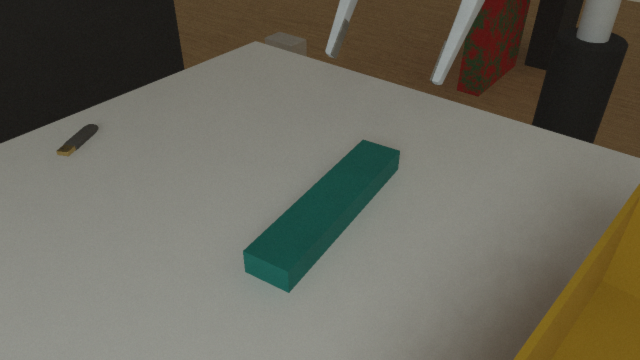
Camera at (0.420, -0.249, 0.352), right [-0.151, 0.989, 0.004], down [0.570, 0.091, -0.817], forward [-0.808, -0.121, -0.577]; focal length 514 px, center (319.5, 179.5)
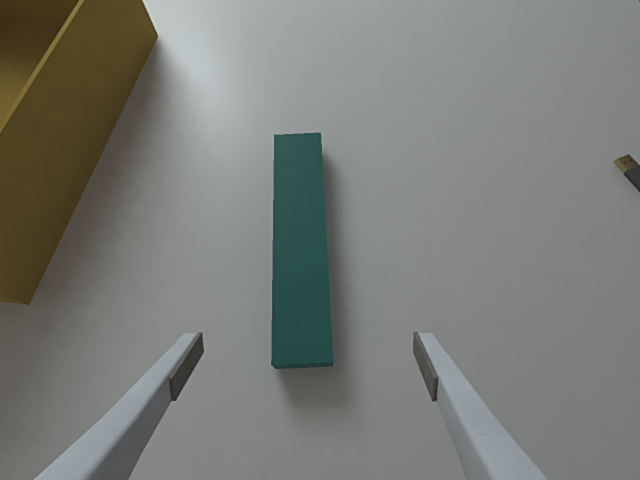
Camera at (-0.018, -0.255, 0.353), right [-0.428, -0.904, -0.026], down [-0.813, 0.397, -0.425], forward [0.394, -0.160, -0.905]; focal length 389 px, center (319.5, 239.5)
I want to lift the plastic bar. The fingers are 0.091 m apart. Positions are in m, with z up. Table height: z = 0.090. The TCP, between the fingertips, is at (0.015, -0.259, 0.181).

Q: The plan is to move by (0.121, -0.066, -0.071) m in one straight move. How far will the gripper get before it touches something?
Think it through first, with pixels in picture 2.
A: Path of the gripper's tip: (307, 341) to (325, 172)
Height above the table: 0.091 m to 0.021 m
Nothing is in the way.
Answer: All the way

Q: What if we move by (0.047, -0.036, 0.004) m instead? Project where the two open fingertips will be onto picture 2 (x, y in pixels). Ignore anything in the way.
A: (241, 220) and (428, 218)

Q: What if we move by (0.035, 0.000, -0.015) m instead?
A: (190, 283) and (370, 282)

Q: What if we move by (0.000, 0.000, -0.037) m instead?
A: (224, 354) and (399, 354)

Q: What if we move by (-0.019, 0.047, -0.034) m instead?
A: (143, 435) and (334, 436)

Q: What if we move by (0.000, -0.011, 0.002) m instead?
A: (225, 330) and (436, 329)

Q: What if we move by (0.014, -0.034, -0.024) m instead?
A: (270, 298) and (446, 297)

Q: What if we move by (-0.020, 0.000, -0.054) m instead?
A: (244, 394) and (413, 394)
